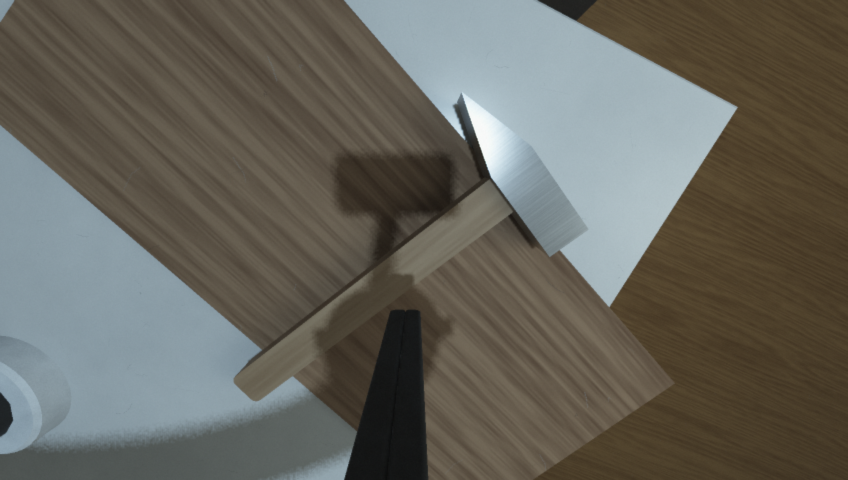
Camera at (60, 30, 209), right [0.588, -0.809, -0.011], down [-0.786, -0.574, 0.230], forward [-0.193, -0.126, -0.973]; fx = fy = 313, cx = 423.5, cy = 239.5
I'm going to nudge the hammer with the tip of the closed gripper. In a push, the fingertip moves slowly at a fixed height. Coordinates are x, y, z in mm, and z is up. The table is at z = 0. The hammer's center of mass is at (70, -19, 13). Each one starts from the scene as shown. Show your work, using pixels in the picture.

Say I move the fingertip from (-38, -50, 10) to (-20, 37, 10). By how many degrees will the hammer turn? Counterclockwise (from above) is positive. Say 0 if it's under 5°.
Center of mass: (500, 199)
Path: (436, 347) to (348, 258)
Looking along the push, its line passes 100 mm left of the center of mass.
Pushing on the left turns it clockwise.
Answer: -21

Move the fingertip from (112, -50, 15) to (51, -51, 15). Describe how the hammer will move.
Center of mass: (500, 199)
Path: (584, 173) to (520, 252)
Looking along the push, its line passes 31 mm left of the center of mass.
Pushing on the left turns it clockwise.
Answer: It slides, and turns clockwise by about 40° (seen from above).

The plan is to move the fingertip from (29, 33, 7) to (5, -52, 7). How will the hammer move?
Center of mass: (500, 199)
Path: (395, 203) to (475, 302)
Looking along the push, its line passes 54 mm right of the center of mass.
Pushing on the right turns it counterclockwise.
Answer: It slides, and turns counterclockwise by about 50° (seen from above).

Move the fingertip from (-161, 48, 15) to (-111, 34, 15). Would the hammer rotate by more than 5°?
Center of mass: (500, 199)
Path: (230, 401) to (281, 362)
Looking along the push, its line passes 2 mm left of the center of mass.
That leaves almost no lever to turn it.
Answer: No.
